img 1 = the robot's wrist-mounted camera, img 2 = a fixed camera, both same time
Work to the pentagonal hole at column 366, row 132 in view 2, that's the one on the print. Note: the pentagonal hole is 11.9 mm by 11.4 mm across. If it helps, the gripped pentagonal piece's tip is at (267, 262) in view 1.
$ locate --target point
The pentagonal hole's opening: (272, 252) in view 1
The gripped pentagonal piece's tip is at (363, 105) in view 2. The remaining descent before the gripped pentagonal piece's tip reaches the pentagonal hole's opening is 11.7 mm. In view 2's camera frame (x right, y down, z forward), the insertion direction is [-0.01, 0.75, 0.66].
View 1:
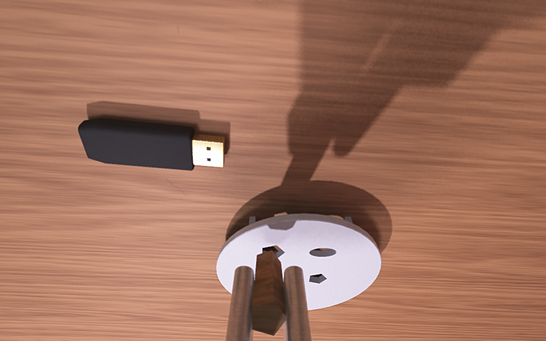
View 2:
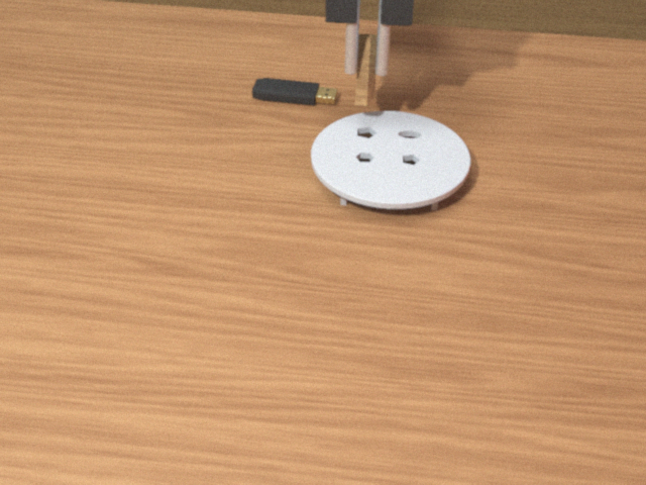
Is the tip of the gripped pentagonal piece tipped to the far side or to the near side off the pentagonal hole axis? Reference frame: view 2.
Near side
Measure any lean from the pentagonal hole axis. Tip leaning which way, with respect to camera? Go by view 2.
Toward the camera.
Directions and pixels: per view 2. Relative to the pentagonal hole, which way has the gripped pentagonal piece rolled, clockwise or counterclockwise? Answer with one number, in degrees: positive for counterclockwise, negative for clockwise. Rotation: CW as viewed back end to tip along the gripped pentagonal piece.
0
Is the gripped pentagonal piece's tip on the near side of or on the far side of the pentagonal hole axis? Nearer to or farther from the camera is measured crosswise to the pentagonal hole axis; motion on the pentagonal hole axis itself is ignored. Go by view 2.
Far side
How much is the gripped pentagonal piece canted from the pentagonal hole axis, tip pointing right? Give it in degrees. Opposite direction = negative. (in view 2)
0
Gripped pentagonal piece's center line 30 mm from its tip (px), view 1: (267, 301)
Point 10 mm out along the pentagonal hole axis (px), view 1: (272, 270)
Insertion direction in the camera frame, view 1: [-0.01, -0.63, 0.77]
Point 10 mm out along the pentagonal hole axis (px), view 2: (366, 117)
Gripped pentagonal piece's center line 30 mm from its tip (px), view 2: (366, 51)
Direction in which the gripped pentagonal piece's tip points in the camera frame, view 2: [-0.05, 0.99, 0.15]
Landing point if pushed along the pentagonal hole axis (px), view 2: (362, 123)
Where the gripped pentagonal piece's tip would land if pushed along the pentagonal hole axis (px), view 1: (267, 240)
